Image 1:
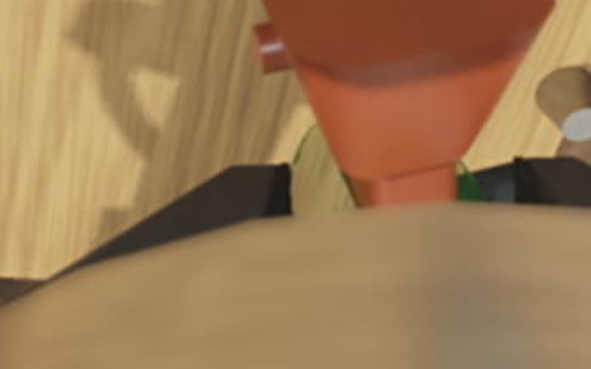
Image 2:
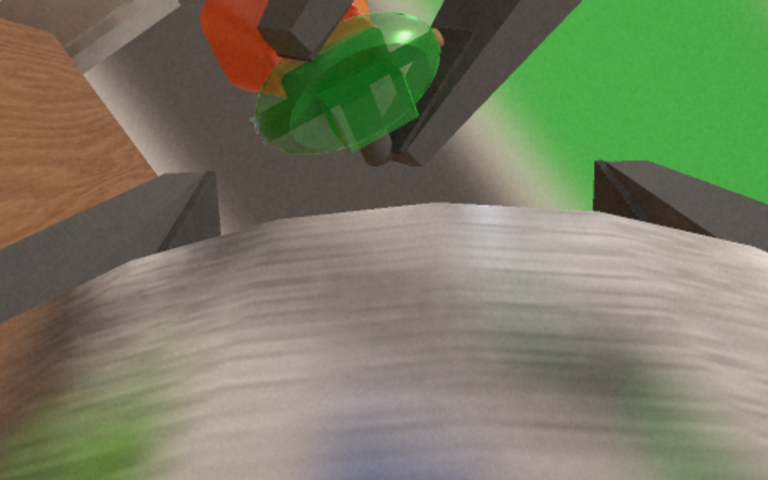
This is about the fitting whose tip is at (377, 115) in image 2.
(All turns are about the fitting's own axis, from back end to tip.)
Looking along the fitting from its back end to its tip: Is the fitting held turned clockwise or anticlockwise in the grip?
Anticlockwise
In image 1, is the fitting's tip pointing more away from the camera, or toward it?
Away
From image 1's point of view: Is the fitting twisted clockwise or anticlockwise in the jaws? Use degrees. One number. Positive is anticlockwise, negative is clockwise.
18.0
